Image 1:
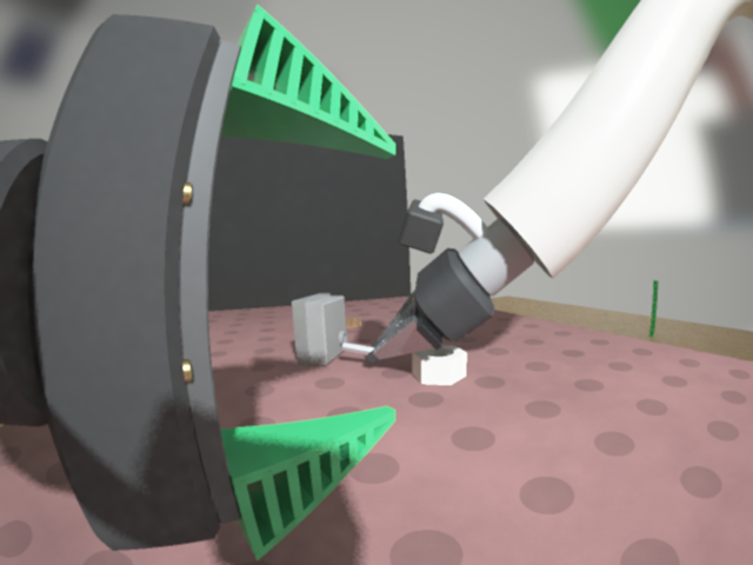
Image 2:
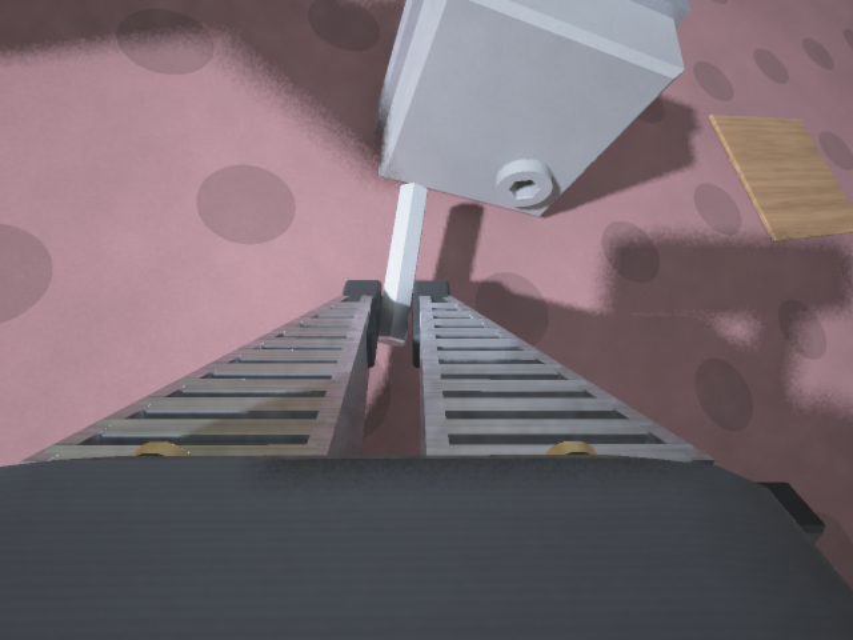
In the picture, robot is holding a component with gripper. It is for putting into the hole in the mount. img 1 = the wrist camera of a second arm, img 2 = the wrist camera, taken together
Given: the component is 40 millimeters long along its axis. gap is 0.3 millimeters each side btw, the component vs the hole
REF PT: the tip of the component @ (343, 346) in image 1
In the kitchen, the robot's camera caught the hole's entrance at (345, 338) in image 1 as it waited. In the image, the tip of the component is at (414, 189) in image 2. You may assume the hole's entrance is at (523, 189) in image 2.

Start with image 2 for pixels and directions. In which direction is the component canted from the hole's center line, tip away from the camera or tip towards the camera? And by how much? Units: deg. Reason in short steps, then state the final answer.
Tip at (414, 189)
30 mm back along its center line: (397, 302)
If it were straight, that would be at (405, 297)
The difference has a component of 5.5 px away from the camera
At about 1.88 px/mm, that's 5.5 / 1.88 = 2.9 mm
Its rear end leans asin(2.9 / 30) = 6° that way, so its tip points towards the camera
So: 6° towards
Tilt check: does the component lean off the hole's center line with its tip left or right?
right
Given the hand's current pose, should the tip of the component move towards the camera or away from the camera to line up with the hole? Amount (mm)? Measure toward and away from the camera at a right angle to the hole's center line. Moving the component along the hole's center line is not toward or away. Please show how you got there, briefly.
Image 2: tip at (414, 189), hole at (523, 189)
Image 1: tip at (343, 346), hole at (345, 338)
Let g be the gap along the axis, d the offset away from image 2's camera, and s the offset to the right in image 2
s ≈ -29.0 mm
In image 2 it looks -2.6 mm out along the axis: 0.79 g + 0.61 d + 0.08 s = -2.6
In image 1 it looks 7.4 mm across the axis (down is positive): 0.78 d - 0.62 s = 7.4
Solving: g = 10.1 mm, d = -13.6 mm
So: 13.6 mm away
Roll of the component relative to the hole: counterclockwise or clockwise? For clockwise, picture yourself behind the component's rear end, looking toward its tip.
counterclockwise
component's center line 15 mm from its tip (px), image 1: (358, 349)
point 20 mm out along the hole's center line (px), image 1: (363, 338)
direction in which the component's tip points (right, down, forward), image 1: [-0.95, -0.10, 0.28]
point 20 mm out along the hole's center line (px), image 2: (525, 251)
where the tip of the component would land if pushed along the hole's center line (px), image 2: (416, 157)
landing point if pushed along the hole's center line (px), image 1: (333, 345)
